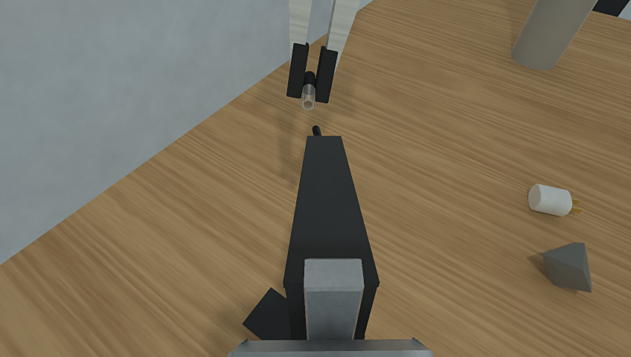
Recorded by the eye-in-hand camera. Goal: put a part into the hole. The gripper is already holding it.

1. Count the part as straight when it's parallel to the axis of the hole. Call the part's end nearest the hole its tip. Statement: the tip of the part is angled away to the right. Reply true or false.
false
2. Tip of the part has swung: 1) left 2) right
1
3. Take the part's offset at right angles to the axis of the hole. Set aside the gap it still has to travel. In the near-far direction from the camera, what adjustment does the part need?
Move it farther from the camera.
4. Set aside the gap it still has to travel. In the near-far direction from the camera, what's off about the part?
It's too near the camera.
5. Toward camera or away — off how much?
1.5 mm toward the camera.
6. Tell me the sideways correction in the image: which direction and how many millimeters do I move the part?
Left, 4.7 mm
